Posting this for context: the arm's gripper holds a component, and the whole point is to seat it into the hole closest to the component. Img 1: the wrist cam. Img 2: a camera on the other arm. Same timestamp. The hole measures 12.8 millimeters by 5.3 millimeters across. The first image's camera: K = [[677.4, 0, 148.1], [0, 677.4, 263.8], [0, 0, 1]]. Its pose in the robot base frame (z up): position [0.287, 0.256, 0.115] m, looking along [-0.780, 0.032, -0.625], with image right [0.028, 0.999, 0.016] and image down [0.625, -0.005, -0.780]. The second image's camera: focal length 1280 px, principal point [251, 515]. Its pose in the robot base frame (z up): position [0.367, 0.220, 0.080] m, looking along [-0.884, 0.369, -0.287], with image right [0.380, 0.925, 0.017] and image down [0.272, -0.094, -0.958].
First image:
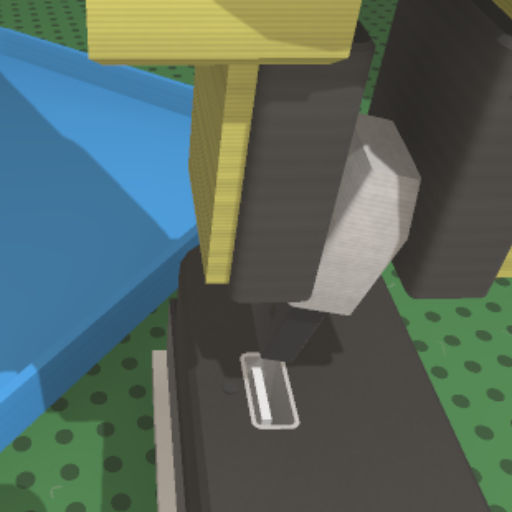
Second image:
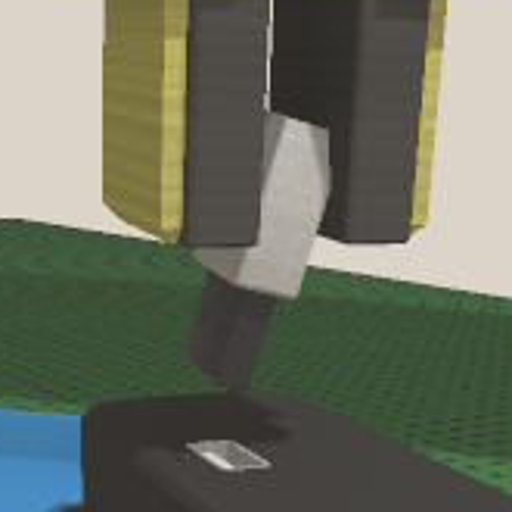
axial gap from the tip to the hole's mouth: 10 mm
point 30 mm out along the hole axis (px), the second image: [230, 203]
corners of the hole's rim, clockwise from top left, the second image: [189, 444], [228, 441], [267, 465], [226, 469]
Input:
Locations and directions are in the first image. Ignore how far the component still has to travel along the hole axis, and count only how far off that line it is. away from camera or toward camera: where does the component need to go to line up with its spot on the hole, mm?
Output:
toward camera, 3 mm
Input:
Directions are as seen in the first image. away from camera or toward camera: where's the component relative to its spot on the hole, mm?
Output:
away from camera, 3 mm
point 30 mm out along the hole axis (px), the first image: [301, 214]
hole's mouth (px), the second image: [227, 454]
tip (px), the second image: [214, 373]
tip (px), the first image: [269, 325]
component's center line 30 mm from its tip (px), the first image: [378, 152]
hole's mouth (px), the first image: [268, 388]
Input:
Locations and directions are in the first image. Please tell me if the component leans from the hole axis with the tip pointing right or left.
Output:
left
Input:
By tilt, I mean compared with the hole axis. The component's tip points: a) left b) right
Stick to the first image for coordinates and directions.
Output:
a
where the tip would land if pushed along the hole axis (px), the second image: [213, 449]
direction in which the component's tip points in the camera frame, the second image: [-0.29, 0.91, 0.30]
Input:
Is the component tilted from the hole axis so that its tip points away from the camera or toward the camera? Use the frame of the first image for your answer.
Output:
away
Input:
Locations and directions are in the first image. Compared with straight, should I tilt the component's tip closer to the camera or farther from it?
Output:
Closer to the camera.
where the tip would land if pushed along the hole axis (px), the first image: [260, 373]
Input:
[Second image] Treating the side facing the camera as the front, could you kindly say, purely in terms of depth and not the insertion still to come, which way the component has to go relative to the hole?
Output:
Toward the front
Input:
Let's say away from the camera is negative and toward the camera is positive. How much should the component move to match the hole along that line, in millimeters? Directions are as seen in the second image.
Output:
+2 mm
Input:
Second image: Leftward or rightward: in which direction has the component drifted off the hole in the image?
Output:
Leftward
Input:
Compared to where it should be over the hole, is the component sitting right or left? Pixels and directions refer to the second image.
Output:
left
